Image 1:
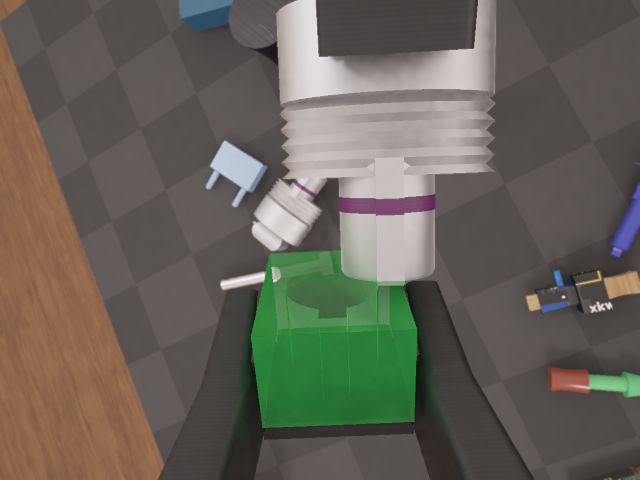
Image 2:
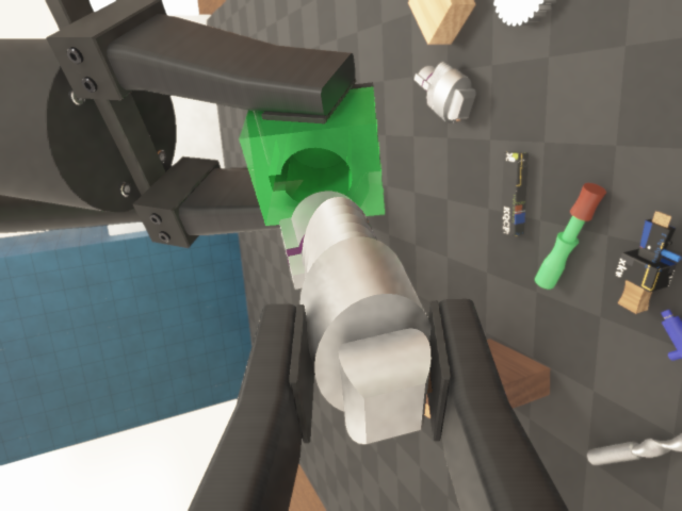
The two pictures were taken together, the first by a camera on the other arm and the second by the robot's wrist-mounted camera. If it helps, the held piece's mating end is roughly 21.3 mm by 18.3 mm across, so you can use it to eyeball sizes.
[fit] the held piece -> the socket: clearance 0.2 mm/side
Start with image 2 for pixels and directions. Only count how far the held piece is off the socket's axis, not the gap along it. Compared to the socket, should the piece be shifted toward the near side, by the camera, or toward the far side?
Toward the near side, 10.9 mm.

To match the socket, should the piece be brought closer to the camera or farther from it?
Closer

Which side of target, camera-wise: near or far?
Far.

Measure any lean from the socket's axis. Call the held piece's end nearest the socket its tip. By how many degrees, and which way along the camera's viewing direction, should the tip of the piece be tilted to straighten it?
2° toward the camera

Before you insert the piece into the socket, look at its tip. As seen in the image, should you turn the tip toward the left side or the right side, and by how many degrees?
The right side, 14 degrees

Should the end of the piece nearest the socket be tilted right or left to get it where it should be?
right

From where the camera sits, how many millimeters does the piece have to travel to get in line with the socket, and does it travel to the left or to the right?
2.7 mm, to the left

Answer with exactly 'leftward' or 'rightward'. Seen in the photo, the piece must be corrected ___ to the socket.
leftward

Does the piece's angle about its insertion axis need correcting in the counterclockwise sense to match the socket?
Yes.
